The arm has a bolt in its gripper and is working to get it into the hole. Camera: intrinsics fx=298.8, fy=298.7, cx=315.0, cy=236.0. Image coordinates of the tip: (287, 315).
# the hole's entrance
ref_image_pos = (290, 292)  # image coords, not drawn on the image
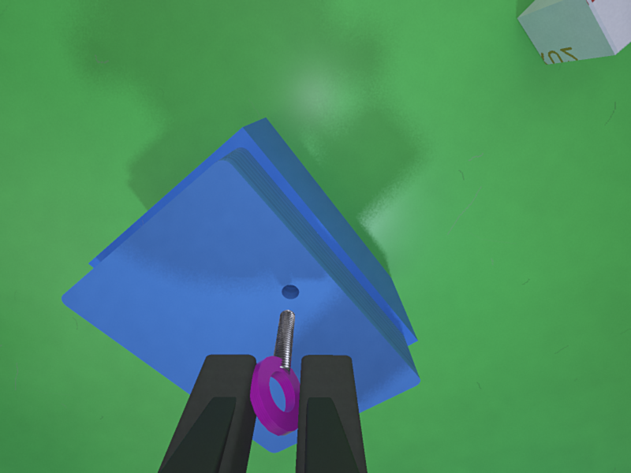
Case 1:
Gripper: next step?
It's lined up and straight, so push it straight in.
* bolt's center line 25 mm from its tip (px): (276, 407)
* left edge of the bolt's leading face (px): (279, 314)
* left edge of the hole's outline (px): (281, 291)
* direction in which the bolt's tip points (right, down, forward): [0.00, -0.43, 0.90]
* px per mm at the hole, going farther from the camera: 2.9
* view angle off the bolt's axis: 40.3°
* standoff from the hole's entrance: 10.2 mm
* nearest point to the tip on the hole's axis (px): (287, 315)
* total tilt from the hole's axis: 0.2°
